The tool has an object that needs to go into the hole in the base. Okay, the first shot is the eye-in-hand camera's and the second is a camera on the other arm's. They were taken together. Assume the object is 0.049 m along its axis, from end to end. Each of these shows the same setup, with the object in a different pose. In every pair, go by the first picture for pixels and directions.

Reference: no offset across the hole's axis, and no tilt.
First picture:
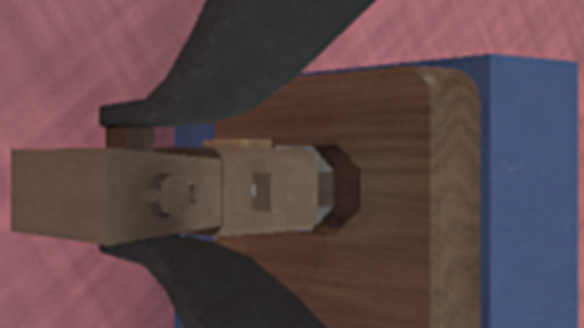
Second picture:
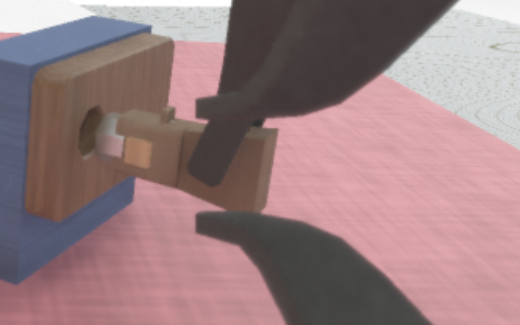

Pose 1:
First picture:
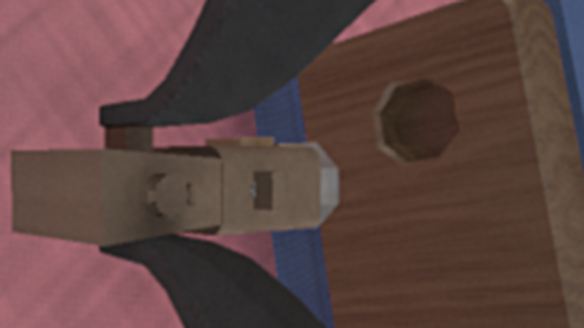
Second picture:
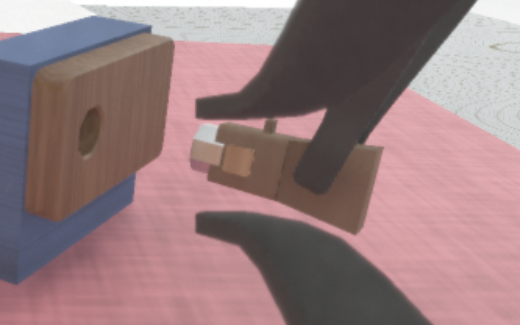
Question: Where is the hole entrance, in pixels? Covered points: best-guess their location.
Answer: (413, 120)

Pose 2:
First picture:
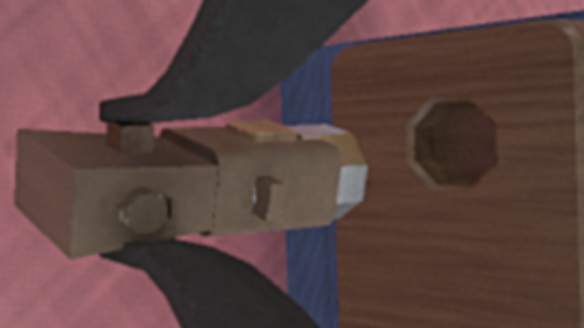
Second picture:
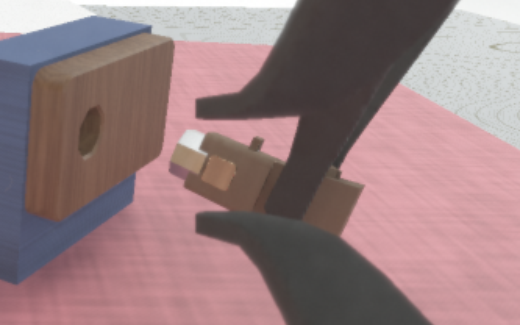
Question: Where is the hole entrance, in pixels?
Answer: (449, 144)

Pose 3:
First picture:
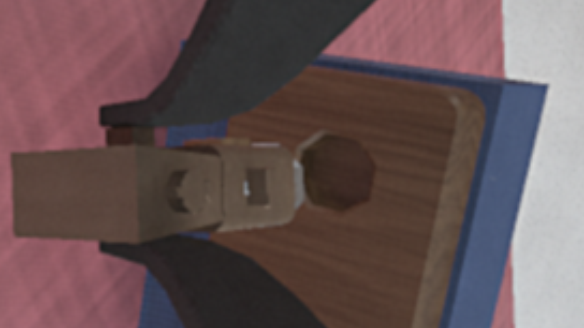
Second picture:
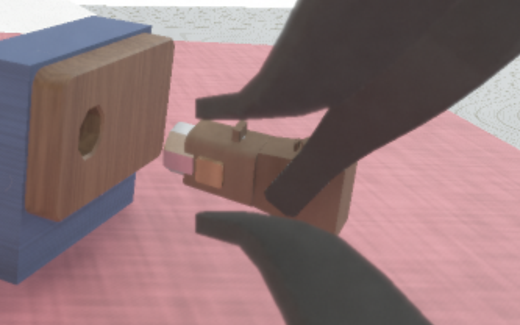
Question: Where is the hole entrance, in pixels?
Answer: (331, 173)

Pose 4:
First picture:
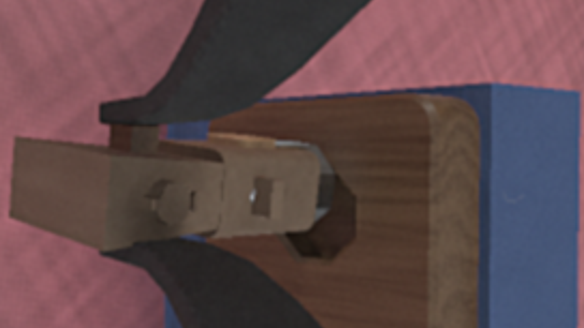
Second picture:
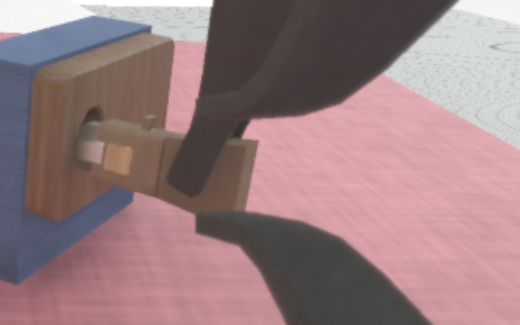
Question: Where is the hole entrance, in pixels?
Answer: (313, 214)
